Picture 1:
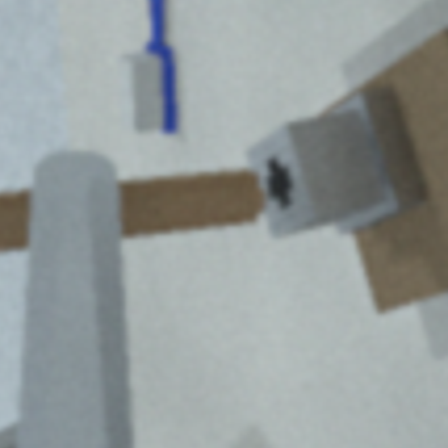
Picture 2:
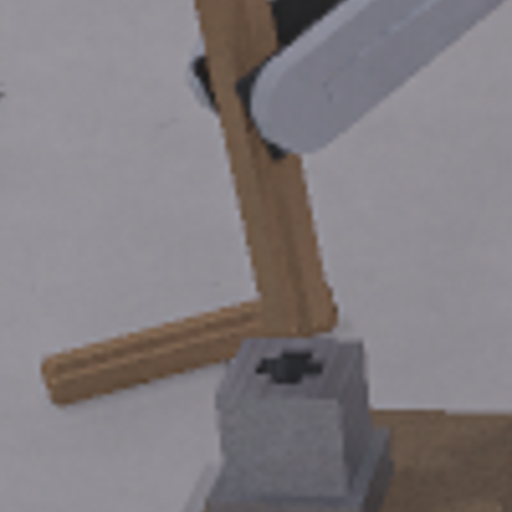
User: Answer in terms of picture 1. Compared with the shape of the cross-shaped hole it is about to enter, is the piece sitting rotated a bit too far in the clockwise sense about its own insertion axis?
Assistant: Yes
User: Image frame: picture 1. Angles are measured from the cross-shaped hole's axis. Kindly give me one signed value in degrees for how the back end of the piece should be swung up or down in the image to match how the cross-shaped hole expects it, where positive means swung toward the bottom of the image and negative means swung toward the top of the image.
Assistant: +6°
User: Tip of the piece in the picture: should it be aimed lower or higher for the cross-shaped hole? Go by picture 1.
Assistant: higher
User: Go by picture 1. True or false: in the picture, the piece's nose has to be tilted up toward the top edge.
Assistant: True
